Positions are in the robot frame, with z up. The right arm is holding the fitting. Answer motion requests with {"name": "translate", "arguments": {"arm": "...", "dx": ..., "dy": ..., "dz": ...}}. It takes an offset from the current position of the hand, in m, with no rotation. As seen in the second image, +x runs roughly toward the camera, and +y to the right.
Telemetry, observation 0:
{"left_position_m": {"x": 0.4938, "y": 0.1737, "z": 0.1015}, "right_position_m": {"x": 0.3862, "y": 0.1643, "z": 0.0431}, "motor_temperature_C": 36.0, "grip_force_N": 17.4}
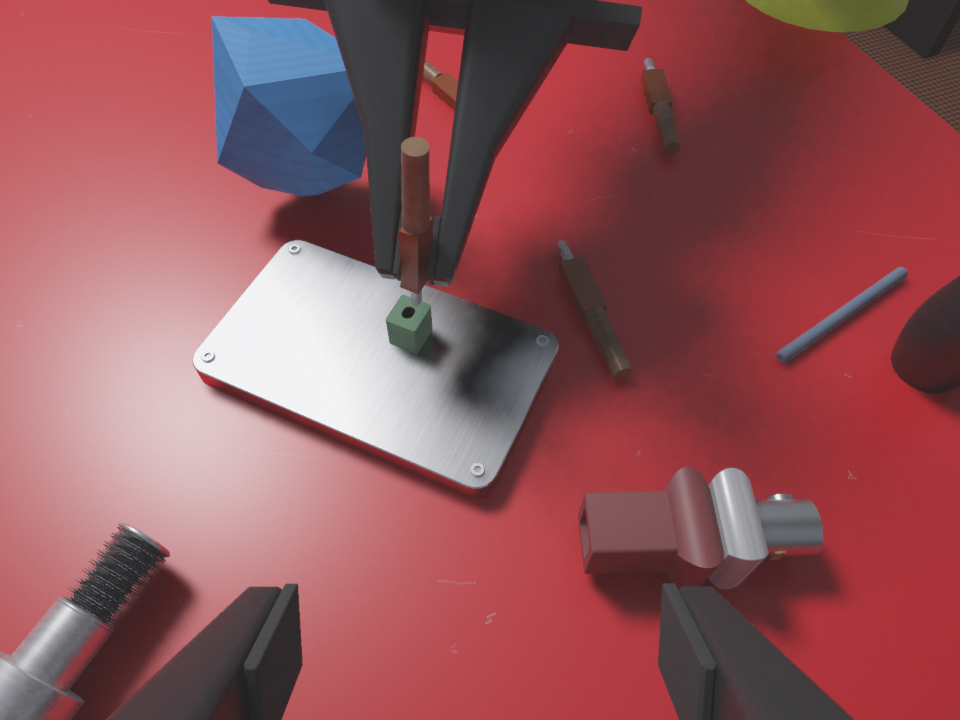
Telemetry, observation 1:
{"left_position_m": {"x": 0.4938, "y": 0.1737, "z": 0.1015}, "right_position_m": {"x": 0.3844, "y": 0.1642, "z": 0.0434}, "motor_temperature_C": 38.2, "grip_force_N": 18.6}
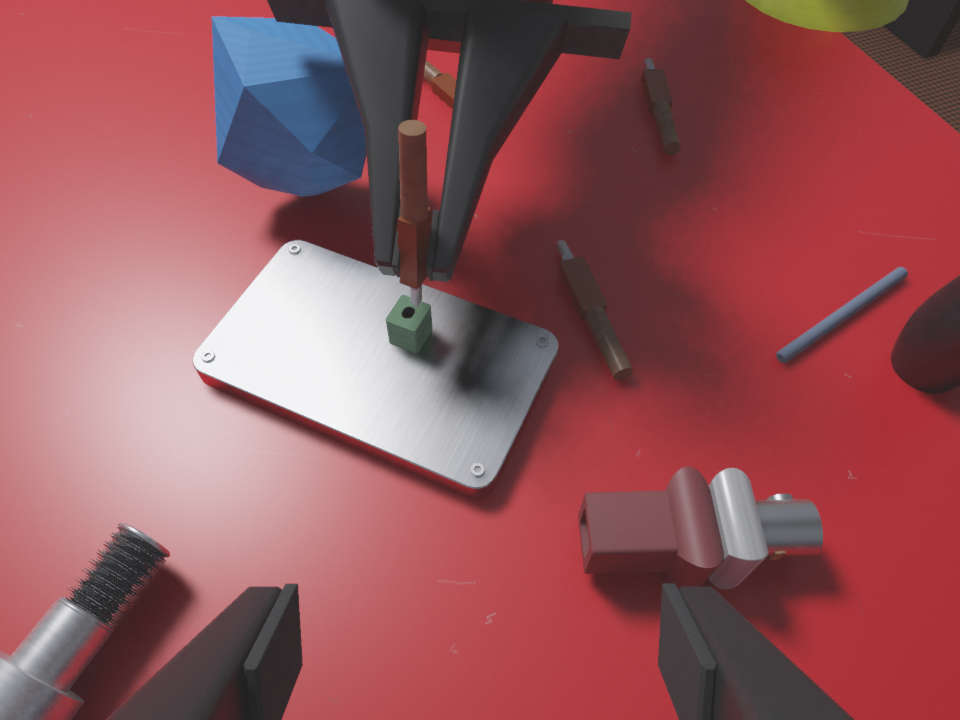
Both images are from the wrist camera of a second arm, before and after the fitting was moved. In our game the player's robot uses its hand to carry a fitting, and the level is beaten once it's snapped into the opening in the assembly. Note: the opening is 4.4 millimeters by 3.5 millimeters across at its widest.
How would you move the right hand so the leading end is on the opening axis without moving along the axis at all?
{"name": "translate", "arguments": {"arm": "right", "dx": -0.0022, "dy": -0.0029, "dz": 0.0000}}

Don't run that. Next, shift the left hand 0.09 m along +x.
{"name": "translate", "arguments": {"arm": "left", "dx": 0.0900, "dy": 0.0000, "dz": 0.0000}}

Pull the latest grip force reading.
18.6 N
